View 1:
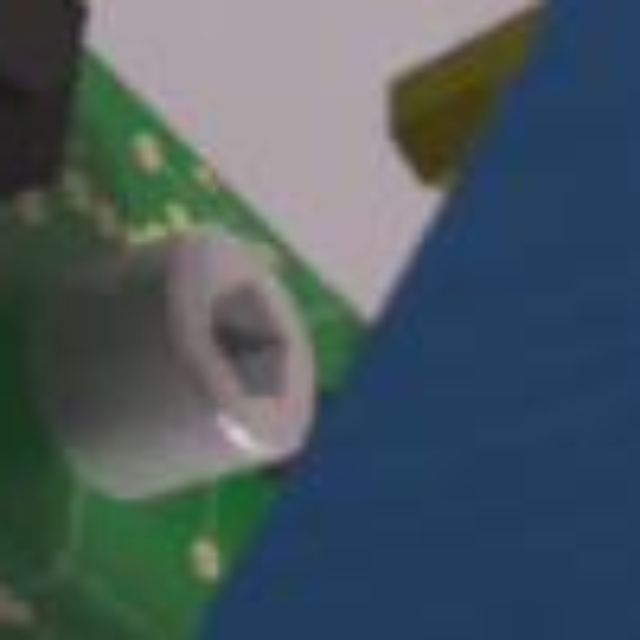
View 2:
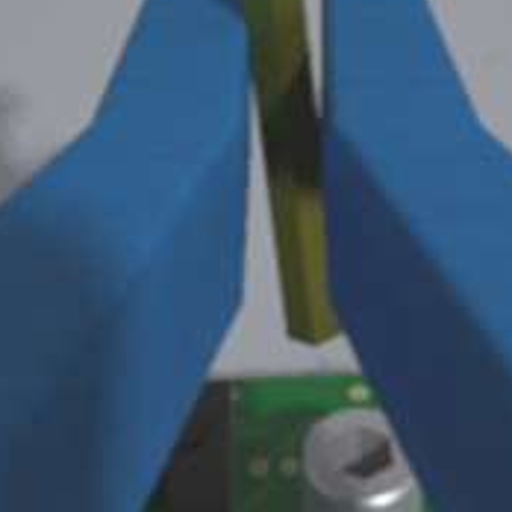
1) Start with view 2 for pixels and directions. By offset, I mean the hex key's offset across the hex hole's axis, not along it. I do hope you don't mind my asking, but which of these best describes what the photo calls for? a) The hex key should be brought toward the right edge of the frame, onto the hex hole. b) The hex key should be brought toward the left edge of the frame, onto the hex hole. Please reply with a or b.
a
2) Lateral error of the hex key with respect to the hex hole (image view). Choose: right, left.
Left
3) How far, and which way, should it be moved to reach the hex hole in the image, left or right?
4 mm right
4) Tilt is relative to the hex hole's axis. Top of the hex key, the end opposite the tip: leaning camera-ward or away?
Away
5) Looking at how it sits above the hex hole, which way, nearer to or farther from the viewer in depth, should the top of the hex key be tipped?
Toward the viewer
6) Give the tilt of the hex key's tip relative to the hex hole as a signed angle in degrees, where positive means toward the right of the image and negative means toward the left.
+5.1°
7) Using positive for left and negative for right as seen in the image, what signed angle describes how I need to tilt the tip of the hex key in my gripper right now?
5.1°
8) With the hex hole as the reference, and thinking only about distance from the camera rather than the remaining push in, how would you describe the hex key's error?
Further from the camera than the target
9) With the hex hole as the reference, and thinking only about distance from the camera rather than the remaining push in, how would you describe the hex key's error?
Further from the camera than the target
